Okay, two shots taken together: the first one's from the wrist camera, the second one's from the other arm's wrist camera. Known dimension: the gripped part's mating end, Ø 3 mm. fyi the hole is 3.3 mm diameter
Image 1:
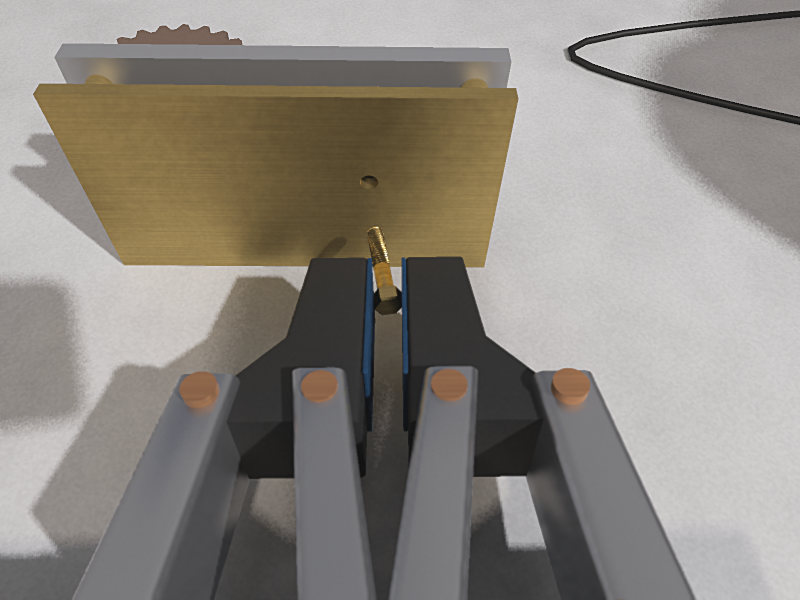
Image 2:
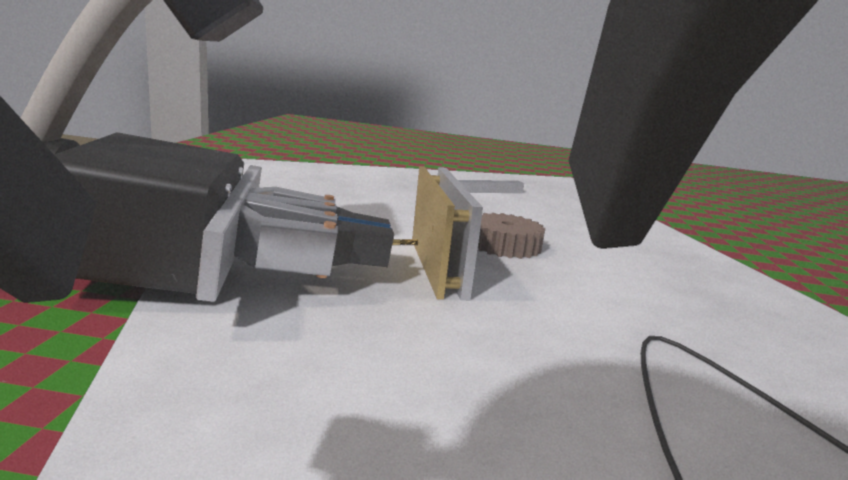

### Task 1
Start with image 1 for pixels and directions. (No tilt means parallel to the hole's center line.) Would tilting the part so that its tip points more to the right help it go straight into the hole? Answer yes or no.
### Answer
yes

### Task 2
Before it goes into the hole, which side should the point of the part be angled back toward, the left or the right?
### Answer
It should be angled back toward the right.

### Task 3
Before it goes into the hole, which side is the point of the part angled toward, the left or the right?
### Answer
It's angled toward the left.

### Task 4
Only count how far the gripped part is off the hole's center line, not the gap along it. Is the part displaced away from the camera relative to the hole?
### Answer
Yes

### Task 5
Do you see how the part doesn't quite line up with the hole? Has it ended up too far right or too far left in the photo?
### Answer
It's ended up too far right.
